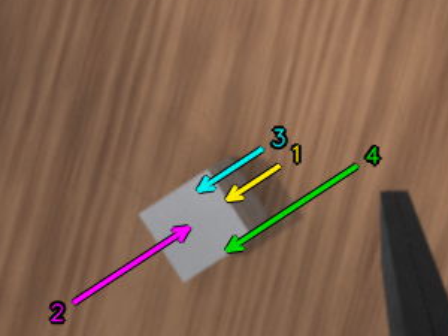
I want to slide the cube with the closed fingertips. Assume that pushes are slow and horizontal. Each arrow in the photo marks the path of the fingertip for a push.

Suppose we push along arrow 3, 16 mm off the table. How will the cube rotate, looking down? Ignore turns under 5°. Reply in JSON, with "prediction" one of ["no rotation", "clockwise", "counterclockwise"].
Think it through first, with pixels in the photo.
The push goes from (261, 149) to (199, 189).
In the photo, it goes mostly left.
The center of mass is at (208, 214).
The push's line passes above the center of mass.
Pushing left, above the center of mass, turns it counterclockwise.
Answer: {"prediction": "counterclockwise"}
